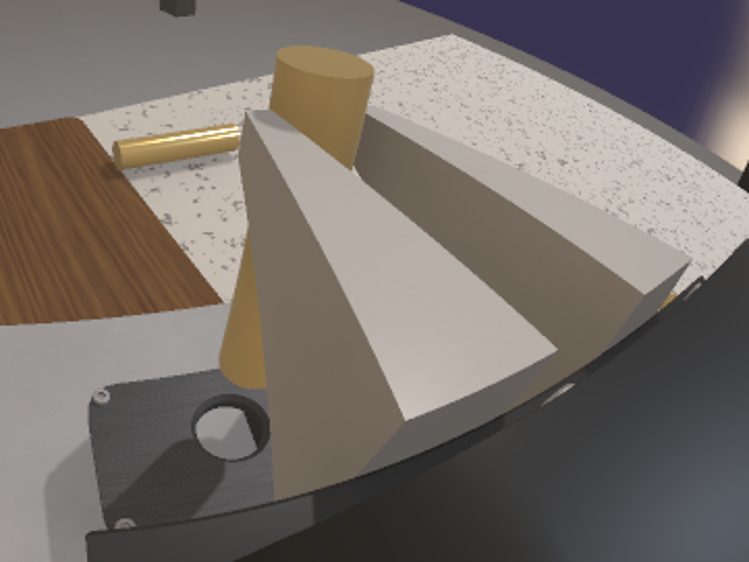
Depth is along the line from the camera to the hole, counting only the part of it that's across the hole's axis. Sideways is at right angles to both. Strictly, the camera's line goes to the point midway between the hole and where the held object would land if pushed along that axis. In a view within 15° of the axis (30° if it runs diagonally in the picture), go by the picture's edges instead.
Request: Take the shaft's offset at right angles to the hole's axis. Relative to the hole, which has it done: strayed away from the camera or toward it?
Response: away
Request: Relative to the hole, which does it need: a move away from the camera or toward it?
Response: toward
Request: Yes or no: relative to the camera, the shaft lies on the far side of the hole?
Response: Yes
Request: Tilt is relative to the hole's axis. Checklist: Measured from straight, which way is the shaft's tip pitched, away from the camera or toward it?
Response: The tip is pitched 3° toward the camera.
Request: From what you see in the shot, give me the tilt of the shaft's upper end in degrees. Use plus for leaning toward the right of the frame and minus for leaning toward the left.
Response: -2°
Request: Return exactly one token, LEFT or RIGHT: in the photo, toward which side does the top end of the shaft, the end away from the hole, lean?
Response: LEFT
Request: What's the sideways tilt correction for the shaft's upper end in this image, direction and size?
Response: Right, 2°
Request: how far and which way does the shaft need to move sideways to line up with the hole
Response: 2 mm right
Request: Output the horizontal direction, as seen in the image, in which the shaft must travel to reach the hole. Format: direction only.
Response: right
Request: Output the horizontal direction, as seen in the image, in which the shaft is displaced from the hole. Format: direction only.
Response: left
